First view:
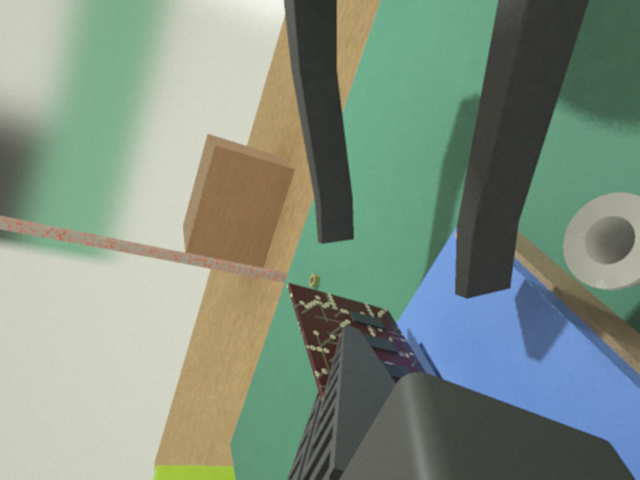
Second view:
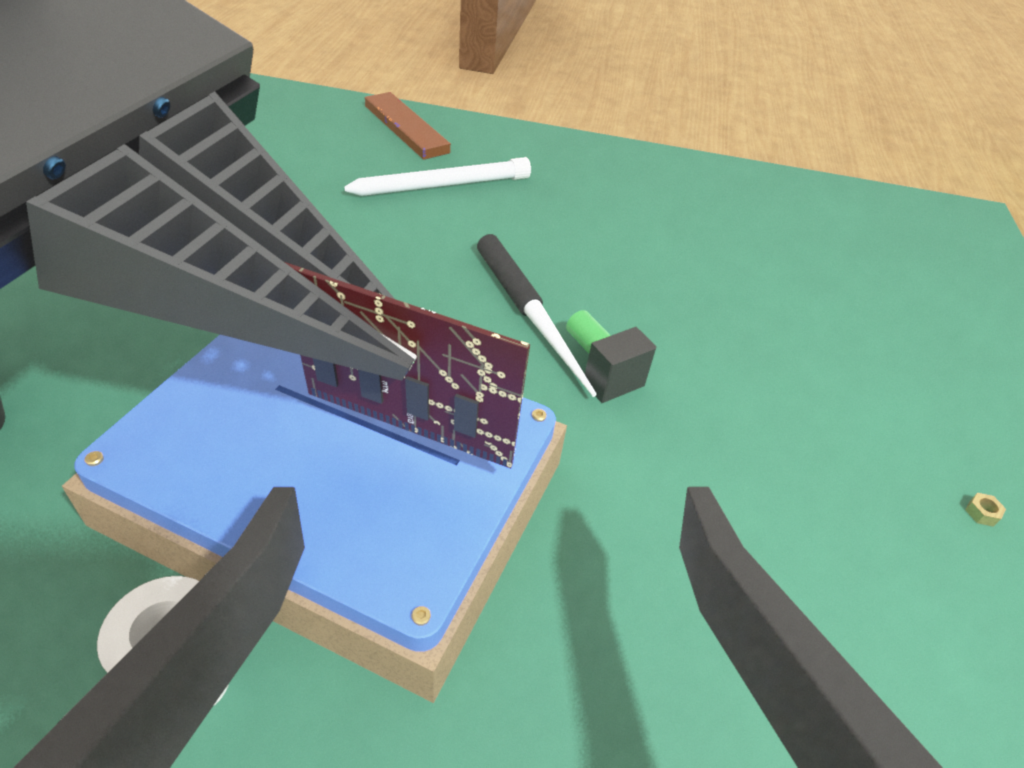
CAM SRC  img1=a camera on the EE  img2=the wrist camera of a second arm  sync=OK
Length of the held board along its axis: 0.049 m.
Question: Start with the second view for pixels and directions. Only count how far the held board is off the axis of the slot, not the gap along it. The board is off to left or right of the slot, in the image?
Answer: Right
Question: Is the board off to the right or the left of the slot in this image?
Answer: The right
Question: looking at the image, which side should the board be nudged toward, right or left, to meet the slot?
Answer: left
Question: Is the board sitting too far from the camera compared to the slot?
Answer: No
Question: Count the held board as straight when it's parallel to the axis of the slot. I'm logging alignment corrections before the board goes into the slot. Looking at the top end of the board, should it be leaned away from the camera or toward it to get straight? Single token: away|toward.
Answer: away
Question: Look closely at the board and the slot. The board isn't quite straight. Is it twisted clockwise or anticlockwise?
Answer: anticlockwise
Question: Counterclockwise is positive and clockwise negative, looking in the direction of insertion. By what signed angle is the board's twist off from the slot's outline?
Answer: +4°
